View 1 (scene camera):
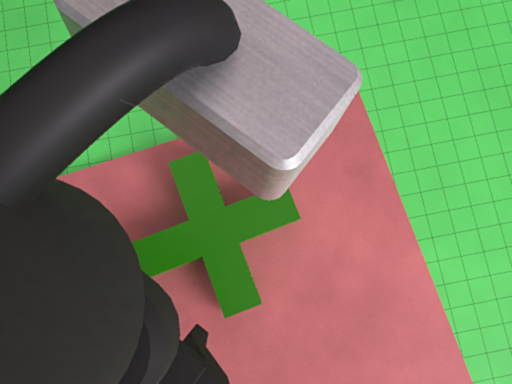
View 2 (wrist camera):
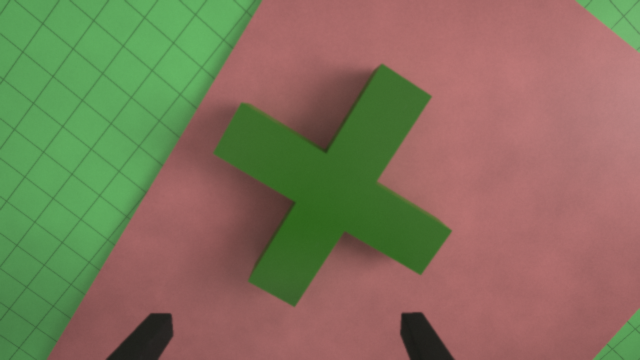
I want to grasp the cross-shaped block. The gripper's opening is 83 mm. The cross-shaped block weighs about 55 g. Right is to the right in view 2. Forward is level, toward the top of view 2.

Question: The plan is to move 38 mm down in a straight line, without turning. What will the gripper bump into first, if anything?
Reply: The table
